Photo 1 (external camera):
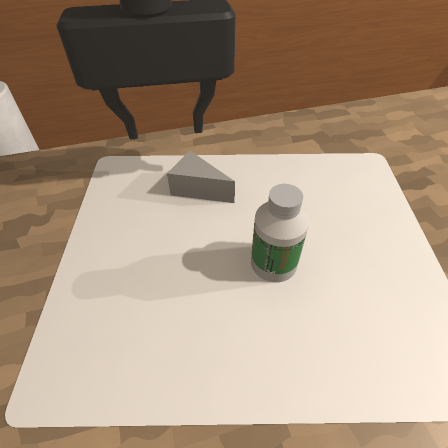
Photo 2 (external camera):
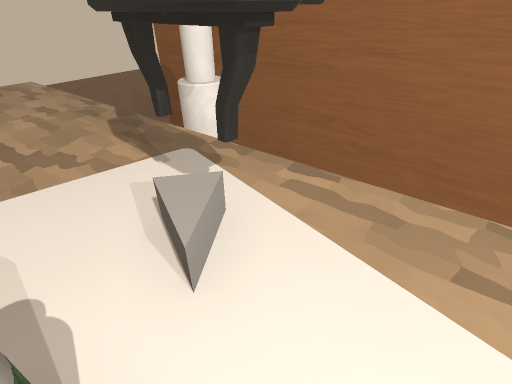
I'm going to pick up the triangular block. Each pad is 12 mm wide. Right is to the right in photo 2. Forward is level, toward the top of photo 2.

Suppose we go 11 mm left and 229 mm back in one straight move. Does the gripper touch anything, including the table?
Yes.
